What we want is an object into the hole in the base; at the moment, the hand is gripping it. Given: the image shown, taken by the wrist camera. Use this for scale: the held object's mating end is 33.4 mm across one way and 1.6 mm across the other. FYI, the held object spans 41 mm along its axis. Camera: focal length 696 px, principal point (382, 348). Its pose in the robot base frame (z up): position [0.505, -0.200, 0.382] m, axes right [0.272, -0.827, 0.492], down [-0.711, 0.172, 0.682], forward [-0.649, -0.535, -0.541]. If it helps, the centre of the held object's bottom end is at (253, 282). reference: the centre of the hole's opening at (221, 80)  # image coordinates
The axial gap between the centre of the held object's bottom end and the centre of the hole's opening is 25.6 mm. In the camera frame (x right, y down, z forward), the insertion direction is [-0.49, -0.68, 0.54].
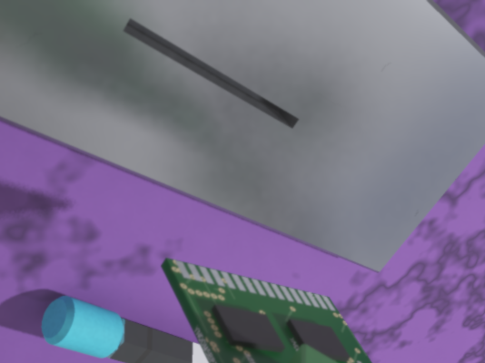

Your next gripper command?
Tilt the object's rear end 3° toward the camera, pivoting on its leading end. Roll it 3° clockwise, as seen from its rear end. Shift the object 14.0 mm right and 15.8 mm toward the camera. Then push it straight in.
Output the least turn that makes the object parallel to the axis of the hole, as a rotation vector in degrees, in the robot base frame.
[-1, 3, 0]
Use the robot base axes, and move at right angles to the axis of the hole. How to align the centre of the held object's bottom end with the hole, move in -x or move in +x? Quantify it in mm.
+x, 21.0 mm
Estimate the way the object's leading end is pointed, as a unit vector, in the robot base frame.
[0.06, 0.01, -1.00]
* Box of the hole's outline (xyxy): [122, 18, 299, 128]
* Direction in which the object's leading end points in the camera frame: [-0.49, -0.72, 0.49]
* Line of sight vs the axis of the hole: 33°
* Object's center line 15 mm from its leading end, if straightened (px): (293, 346)
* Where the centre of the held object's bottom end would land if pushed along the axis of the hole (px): (198, 192)
